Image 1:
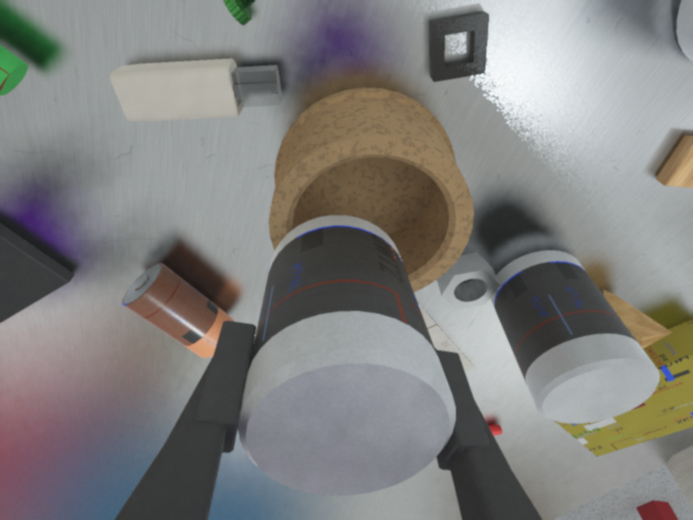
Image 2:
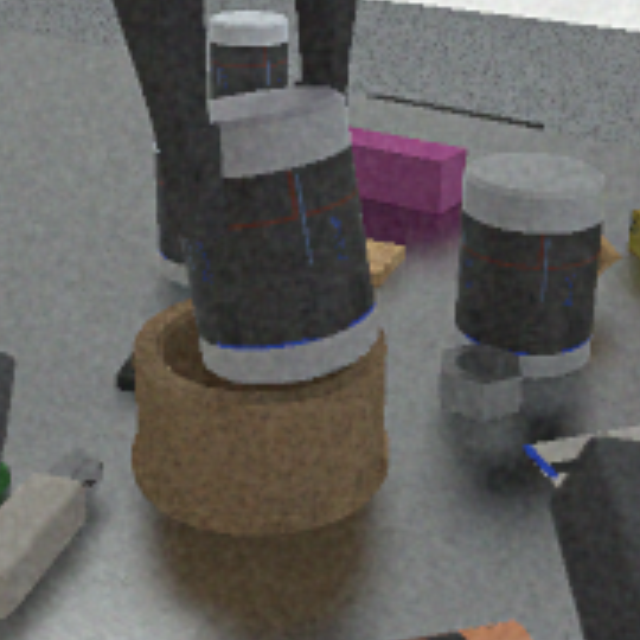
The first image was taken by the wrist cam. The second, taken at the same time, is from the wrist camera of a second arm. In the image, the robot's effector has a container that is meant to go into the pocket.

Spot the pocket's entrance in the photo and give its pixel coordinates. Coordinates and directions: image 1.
(371, 232)
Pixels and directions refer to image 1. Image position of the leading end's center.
(336, 273)
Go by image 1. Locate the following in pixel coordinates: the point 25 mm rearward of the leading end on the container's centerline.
(339, 314)
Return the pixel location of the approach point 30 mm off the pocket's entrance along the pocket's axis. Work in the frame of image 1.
(378, 291)
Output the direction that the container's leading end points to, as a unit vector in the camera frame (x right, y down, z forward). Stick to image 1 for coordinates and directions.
[-0.07, -0.49, 0.87]
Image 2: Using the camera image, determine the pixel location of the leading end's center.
(292, 349)
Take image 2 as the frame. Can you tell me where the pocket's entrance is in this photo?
(260, 339)
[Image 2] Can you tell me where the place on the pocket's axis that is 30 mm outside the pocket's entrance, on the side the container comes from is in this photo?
(260, 244)
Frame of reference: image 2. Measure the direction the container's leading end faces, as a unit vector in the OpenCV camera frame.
[0.15, 0.96, 0.22]
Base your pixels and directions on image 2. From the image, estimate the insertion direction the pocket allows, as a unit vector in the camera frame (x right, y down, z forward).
[-0.01, 0.95, 0.31]
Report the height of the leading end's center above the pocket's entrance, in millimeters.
6 mm
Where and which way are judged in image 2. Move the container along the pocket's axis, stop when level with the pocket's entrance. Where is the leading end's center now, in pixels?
(292, 367)
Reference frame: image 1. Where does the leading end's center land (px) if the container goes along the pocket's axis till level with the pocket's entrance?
(336, 263)
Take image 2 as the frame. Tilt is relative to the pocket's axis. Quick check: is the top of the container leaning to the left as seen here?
Yes.
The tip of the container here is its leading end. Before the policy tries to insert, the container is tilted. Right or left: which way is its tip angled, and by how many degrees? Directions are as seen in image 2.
Right, 9.1 degrees
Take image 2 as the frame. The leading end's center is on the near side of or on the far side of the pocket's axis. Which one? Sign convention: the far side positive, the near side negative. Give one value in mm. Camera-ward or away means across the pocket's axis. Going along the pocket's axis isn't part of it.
-17
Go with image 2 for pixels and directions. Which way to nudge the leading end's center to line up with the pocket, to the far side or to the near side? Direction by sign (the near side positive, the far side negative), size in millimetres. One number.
-17
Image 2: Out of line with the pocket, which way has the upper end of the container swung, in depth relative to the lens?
Away from the lens
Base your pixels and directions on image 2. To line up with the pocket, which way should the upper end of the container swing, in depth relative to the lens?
Toward the lens
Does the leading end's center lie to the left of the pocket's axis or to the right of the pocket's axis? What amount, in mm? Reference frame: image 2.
Right, 9 mm
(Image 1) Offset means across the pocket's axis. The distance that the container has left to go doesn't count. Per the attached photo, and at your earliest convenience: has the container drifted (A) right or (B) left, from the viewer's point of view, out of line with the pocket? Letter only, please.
B
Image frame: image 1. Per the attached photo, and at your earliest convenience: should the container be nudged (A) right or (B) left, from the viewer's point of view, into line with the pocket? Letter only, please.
A
